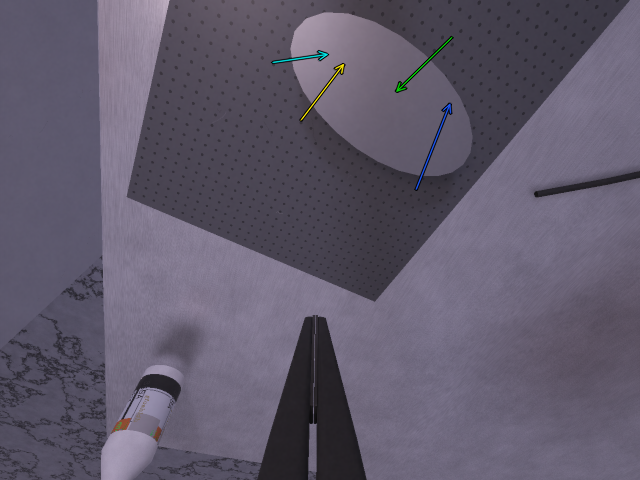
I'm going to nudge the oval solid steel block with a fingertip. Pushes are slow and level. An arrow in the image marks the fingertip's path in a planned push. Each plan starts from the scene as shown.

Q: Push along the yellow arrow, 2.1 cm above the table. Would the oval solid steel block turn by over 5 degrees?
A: Yes.

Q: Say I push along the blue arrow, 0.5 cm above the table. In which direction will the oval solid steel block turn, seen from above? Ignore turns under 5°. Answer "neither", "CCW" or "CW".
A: CCW
